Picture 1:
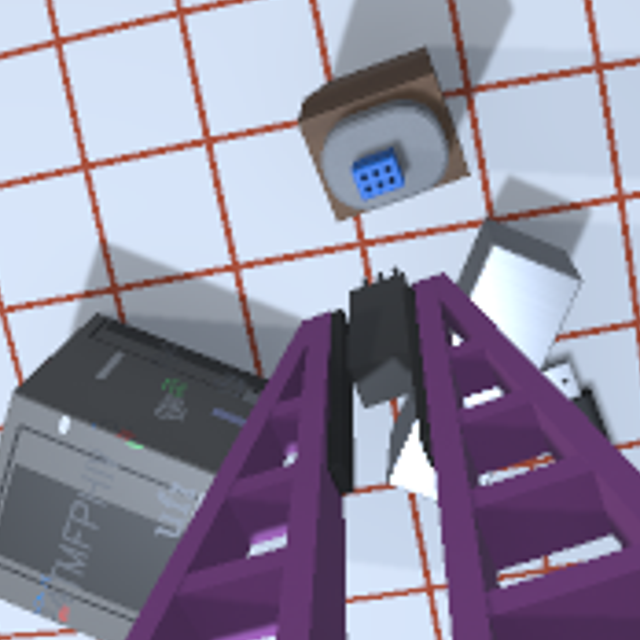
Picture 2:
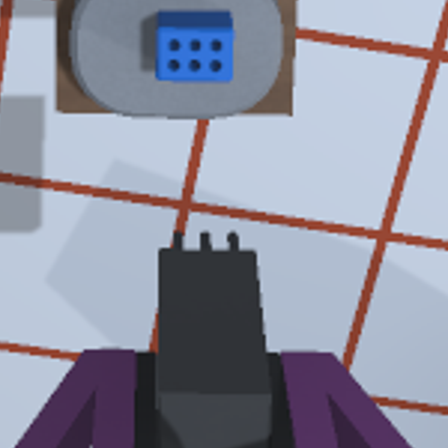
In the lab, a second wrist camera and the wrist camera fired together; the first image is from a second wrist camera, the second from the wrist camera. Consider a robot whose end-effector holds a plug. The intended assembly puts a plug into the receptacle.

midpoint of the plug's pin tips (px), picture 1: (383, 282)
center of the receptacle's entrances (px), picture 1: (378, 179)
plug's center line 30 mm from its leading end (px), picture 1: (386, 365)
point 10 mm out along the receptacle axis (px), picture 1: (378, 193)
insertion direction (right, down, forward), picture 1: [0.04, -0.36, 0.93]
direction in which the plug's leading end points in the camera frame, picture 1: [0.03, -0.36, 0.93]
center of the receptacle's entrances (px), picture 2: (194, 55)
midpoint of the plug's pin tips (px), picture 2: (205, 248)
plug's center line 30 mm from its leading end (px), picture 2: (212, 403)
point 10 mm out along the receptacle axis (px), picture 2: (196, 82)
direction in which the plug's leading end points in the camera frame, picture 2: [0.02, -0.45, 0.90]
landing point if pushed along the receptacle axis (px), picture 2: (194, 54)
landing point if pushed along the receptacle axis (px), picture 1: (378, 179)
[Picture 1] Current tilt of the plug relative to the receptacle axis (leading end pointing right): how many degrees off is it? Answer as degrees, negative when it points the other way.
0
